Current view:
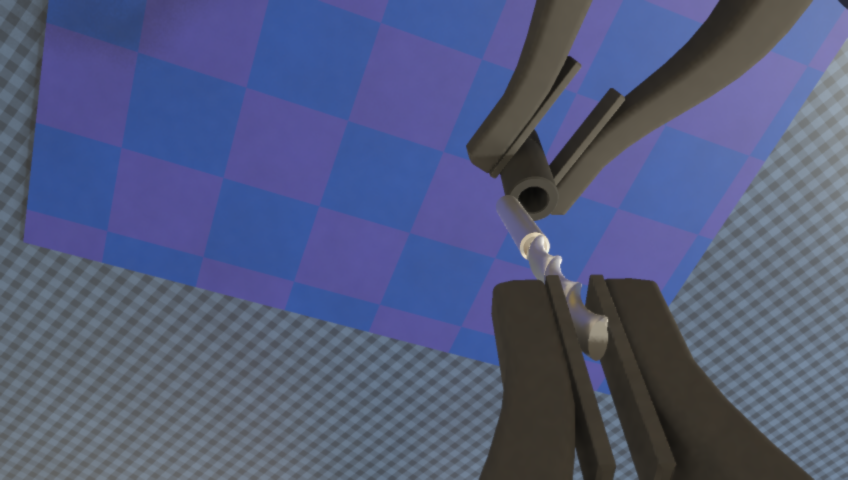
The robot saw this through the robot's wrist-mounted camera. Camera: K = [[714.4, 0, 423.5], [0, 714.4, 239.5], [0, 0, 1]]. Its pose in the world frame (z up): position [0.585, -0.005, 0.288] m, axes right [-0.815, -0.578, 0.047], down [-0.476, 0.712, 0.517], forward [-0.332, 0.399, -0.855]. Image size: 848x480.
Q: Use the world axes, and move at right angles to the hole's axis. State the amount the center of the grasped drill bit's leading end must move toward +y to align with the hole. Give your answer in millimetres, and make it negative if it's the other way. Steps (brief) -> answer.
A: Move to the right ≈ 6.3 mm, along [-0.61, -0.79, 0.04]
Move away from the viewer ≈ 2.7 mm, along [-0.79, 0.61, -0.04]
y: 6.3 × -0.79 + 2.7 × 0.61 = -3.3 mm
Final answer: -3.3
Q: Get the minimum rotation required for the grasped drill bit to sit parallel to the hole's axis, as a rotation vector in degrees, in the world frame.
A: [-15, -10, 0]
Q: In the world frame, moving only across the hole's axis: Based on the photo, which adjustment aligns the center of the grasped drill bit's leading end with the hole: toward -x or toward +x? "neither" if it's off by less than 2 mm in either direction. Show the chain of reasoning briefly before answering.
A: Move to the right ≈ 6.3 mm, along [-0.61, -0.79, 0.04]
Move away from the viewer ≈ 2.7 mm, along [-0.79, 0.61, -0.04]
x: 6.3 × -0.61 + 2.7 × -0.79 = -6.0 mm
Final answer: -x
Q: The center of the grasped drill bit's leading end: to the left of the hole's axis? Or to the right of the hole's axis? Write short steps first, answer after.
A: Leading end at (507, 206), hole at (533, 200)
Gap along the axis ≈ 3.9 mm
Pushed straight in, it lands at (505, 197)
Its miss has a component of 26.2 px to the left
Scale that way ≈ 4.18 px/mm
Offset = 26.2 / 4.18 = 6.3 mm
Final answer: left
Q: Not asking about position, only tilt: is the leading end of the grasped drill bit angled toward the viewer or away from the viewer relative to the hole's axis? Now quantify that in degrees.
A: 18 degrees away
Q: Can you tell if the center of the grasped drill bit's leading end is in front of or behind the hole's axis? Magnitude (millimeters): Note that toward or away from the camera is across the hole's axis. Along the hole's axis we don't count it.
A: 2.7 mm in front
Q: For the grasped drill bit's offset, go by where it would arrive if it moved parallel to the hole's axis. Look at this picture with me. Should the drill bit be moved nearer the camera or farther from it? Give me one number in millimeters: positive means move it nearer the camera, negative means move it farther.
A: -2.7 mm
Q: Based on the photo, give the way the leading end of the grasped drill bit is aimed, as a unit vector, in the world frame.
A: [-0.17, 0.22, -0.96]
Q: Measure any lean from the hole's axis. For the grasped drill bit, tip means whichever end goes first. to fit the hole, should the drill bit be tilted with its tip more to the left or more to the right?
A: right
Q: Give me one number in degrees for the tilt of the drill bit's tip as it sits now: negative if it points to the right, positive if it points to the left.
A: +6°
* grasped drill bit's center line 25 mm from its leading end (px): (525, 232)
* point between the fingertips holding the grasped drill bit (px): (571, 292)
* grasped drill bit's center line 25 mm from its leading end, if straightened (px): (521, 268)
